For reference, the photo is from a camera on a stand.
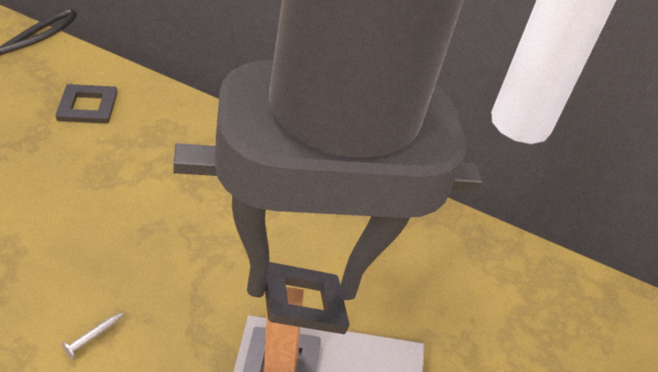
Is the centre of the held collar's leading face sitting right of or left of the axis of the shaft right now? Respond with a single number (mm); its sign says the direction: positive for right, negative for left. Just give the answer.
8.0
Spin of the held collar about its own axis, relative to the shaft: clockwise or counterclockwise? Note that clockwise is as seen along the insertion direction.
counterclockwise
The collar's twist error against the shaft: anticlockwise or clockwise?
The twist error is anticlockwise.
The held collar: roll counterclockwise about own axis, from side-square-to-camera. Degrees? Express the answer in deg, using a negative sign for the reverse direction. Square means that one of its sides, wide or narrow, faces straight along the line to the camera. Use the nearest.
21.2
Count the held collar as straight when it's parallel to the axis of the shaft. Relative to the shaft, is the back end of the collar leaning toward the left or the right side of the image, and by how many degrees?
Toward the right side, 14.7 degrees
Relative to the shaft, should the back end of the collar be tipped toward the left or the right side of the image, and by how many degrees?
Toward the left side, 14.7 degrees
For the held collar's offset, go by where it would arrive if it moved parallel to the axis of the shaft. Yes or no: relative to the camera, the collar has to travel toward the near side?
No
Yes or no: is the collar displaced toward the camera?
Yes
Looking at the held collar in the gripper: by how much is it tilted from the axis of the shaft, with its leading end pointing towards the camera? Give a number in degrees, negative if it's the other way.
15.0
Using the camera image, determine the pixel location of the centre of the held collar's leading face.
(303, 301)
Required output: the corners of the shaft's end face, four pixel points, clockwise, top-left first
(272, 284), (303, 289), (298, 315), (266, 310)
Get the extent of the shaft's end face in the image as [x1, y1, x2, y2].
[266, 284, 303, 315]
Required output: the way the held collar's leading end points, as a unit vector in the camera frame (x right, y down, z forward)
[-0.33, 0.81, 0.47]
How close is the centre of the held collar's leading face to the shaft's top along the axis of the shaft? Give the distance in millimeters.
8.6 mm
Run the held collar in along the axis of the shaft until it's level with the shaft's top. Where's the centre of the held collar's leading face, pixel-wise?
(302, 312)
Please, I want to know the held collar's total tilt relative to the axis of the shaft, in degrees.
20.9
